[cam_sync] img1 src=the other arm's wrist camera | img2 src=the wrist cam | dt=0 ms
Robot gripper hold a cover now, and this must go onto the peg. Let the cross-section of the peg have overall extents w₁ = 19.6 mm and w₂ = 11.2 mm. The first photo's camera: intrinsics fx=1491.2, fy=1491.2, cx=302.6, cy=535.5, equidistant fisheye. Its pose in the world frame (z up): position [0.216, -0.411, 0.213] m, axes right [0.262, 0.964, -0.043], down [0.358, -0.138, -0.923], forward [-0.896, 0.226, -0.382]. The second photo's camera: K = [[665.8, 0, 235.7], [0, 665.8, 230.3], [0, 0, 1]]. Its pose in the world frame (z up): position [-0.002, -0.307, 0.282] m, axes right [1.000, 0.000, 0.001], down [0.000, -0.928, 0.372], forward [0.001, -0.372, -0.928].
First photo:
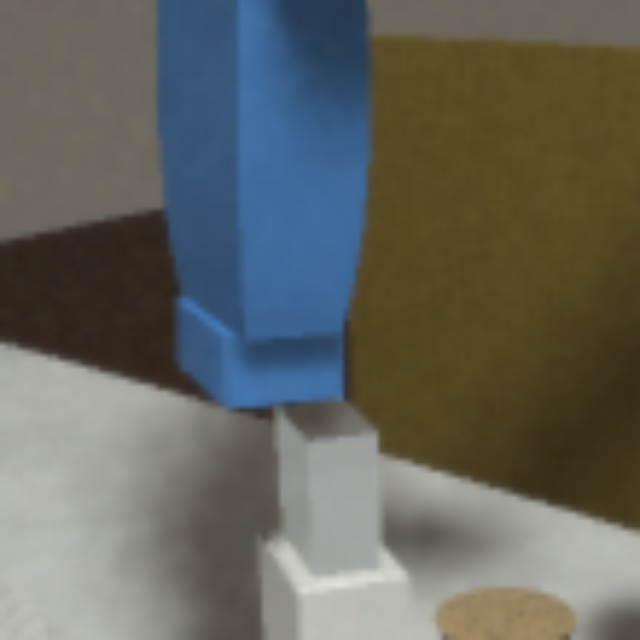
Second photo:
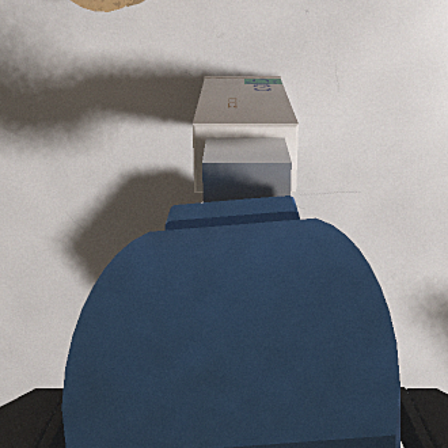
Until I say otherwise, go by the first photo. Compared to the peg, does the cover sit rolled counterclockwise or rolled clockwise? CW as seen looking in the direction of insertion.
counterclockwise
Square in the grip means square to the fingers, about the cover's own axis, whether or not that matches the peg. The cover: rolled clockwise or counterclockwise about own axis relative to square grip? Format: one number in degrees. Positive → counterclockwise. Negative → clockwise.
4.9
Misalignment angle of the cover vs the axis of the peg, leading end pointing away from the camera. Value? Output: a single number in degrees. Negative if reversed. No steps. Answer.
-0.6
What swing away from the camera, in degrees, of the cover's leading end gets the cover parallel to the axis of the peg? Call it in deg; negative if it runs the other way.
0.6
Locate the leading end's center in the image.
[257, 381]
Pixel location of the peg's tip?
[325, 418]
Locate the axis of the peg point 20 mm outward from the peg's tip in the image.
[320, 294]
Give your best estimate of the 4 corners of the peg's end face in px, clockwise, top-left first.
[275, 405], [341, 397], [378, 432], [307, 441]
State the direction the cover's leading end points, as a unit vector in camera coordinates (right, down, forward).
[0.00, 0.93, 0.37]
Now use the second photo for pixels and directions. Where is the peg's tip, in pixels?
[246, 187]
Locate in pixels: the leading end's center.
[235, 240]
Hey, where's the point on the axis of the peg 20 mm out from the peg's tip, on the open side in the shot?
[248, 219]
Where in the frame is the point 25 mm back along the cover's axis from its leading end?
[235, 287]
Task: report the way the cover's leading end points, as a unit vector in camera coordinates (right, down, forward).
[0.00, -0.33, 0.94]
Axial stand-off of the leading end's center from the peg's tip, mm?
6.6 mm
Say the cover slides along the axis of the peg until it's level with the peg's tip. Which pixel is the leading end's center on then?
[235, 229]
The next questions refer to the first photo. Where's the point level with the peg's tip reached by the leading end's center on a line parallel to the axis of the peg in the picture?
[259, 421]
